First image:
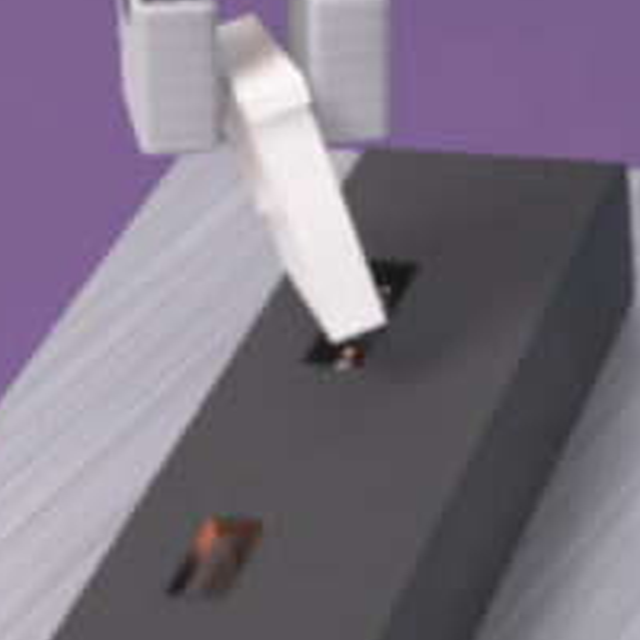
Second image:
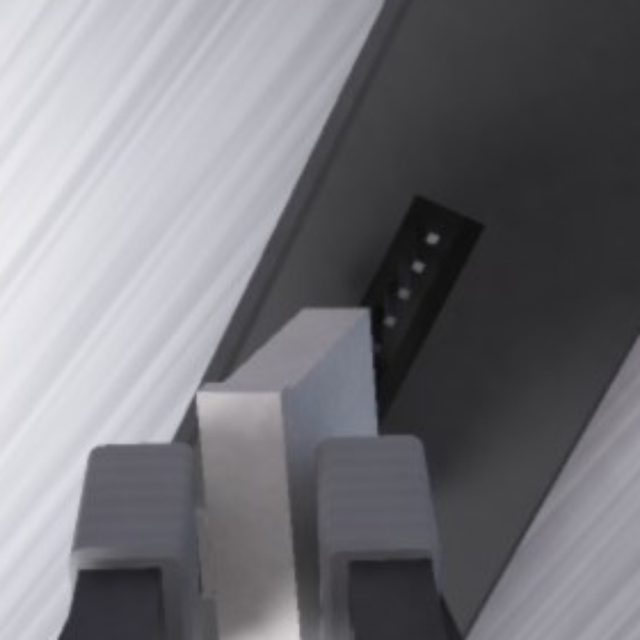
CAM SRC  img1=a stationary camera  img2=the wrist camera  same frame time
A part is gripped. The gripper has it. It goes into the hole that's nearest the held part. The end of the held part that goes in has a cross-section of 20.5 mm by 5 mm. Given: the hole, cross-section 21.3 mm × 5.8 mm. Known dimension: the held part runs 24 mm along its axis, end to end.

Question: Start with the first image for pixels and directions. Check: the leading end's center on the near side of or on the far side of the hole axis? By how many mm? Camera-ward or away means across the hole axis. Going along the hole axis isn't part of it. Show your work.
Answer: The first image: leading end at (335,297), hole at (362,312)
The second image: leading end at (346,438), hole at (389,328)
Let g be the gap along the axis, d the offset away from the first image's camera, and s the offset to the right in the first image
s ≈ -2.3 mm
In the first image it looks 1.6 mm out along the axis: 0.89 g + 0.46 d = 1.6
In the second image it looks 8.5 mm out along the axis: 0.37 g - 0.93 d + 0.08 s = 8.5
Solving: g = 5.5 mm, d = -7.2 mm
Answer: near side, 7.2 mm
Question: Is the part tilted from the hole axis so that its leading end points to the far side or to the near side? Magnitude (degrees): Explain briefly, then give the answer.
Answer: If it were straight, the part would be seen about 63° from end-on
It's seen about 68° from end-on
Its back end leans 68 - 63 = 5° to the far side, so its leading end points to the near side
Answer: near side, 5 degrees
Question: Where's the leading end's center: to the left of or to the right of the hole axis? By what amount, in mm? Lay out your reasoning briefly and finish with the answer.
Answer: Leading end at (335,297), hole at (362,312)
Gap along the axis ≈ 5.5 mm
Pushed straight in, it lands at (341,350)
Its miss has a component of 25.1 px left
Scale that way ≈ 10.83 px/mm
Offset = 25.1 / 10.83 = 2.3 mm
Answer: left, 2.3 mm
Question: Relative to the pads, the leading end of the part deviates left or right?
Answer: right
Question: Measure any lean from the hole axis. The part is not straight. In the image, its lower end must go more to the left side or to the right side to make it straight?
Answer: left
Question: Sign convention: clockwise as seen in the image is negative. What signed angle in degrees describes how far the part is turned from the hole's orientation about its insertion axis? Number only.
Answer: 30
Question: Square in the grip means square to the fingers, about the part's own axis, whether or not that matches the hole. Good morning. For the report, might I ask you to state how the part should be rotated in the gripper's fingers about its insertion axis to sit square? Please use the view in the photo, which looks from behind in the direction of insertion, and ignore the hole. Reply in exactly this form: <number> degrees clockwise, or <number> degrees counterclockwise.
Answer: 3 degrees clockwise
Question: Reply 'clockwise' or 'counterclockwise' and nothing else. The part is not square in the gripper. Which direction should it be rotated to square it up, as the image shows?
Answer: clockwise
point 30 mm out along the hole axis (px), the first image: (333,16)
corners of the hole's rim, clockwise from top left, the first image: (363,259), (422,263), (361,368), (299,364)
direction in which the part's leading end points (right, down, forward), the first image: [0.24, 0.84, 0.49]
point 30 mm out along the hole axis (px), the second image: (383,506)
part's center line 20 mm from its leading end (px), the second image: (271,533)
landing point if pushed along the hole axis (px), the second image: (349,408)
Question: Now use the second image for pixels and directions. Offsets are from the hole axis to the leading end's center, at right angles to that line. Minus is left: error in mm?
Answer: -2.8 mm
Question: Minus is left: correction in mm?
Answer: 2.8 mm
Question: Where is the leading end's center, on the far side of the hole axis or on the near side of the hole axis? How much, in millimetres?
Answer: far side, 7.0 mm
